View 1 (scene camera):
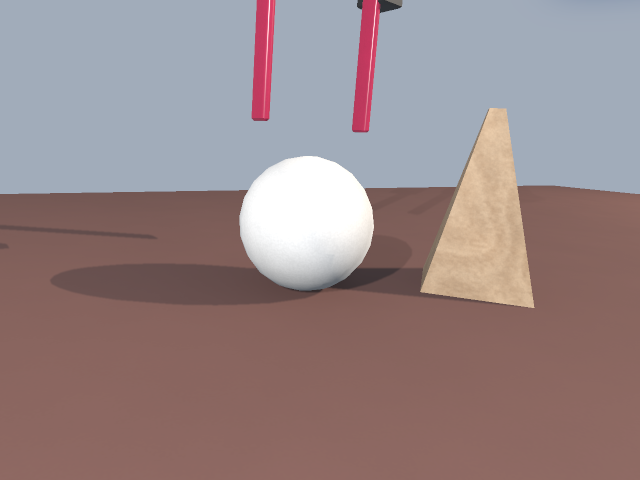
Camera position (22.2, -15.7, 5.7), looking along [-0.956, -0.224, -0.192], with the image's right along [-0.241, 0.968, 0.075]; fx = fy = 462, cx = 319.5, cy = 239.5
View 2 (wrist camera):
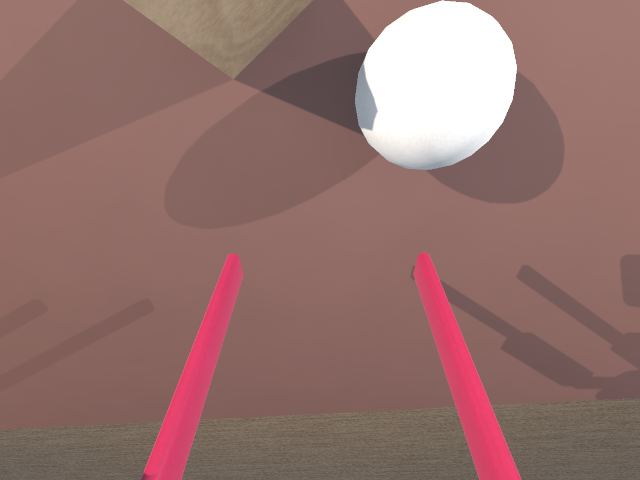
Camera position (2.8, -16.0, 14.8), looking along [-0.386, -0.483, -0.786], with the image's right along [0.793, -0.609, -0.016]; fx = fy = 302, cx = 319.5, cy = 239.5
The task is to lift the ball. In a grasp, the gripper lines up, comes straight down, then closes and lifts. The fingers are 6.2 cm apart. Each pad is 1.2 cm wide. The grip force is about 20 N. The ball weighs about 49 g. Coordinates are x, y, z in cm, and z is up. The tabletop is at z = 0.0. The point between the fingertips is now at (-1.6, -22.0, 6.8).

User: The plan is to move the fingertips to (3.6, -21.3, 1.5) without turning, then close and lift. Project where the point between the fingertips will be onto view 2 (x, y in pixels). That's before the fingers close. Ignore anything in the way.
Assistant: (418, 113)

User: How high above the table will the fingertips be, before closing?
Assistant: 1.5 cm

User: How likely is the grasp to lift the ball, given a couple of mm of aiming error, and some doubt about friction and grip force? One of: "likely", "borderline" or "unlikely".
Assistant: likely

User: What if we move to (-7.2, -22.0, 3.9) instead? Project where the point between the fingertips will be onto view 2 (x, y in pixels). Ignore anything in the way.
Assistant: (238, 274)

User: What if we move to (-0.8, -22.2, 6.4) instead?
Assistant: (349, 250)

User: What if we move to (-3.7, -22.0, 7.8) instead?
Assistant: (280, 307)

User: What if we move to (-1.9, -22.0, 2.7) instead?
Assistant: (321, 207)
